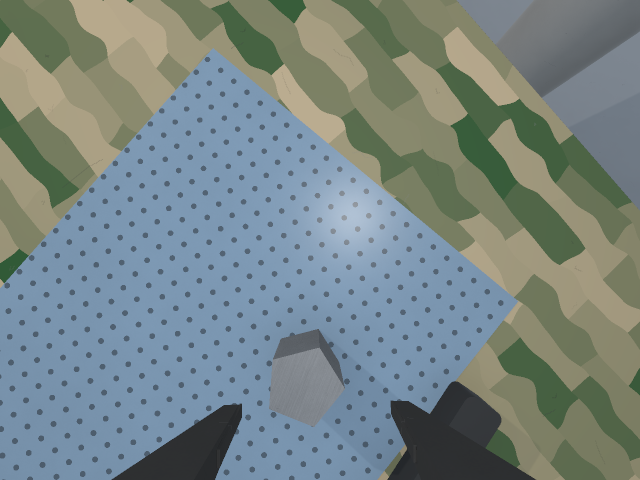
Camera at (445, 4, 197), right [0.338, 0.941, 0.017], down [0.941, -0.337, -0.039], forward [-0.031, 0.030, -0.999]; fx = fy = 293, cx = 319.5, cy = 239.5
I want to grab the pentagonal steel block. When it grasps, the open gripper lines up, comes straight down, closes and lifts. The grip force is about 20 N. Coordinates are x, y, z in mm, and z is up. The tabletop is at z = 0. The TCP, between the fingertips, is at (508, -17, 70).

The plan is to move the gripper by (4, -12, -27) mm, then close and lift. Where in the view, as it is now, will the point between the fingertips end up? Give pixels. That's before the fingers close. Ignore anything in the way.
(296, 396)

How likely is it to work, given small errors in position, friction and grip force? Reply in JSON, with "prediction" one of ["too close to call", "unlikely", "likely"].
{"prediction": "unlikely"}

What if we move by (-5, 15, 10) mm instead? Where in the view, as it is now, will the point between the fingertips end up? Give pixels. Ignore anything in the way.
(348, 396)

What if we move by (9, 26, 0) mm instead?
(382, 406)
